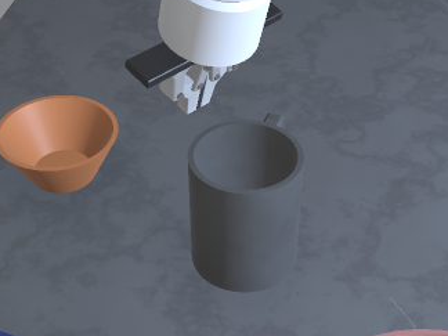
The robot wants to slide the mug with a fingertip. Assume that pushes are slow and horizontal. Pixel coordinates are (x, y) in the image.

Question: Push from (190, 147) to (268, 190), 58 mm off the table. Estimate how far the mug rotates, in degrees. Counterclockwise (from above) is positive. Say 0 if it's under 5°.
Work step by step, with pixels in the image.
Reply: In the image, it goes mostly right.
The center of mass is at (248, 206). Projected to the push's height, it's at (248, 181).
The push's line passes through the center of mass.
Pushing right, through the center of mass, slides it with almost no turn.
Answer: 0
